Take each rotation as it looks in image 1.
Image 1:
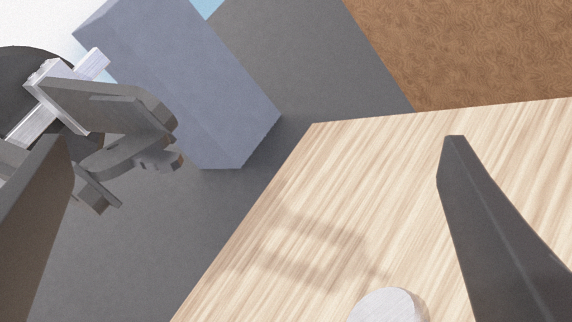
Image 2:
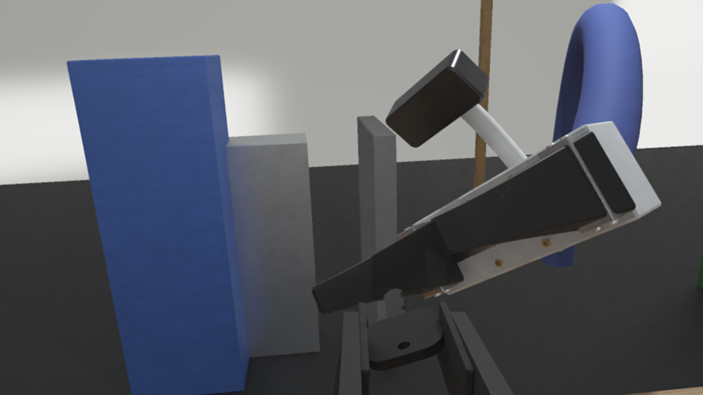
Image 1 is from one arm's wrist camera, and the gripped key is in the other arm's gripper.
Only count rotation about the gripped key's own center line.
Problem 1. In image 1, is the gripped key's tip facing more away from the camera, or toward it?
Toward
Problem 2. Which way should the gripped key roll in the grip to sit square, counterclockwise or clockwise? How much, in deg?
Counterclockwise, 19°
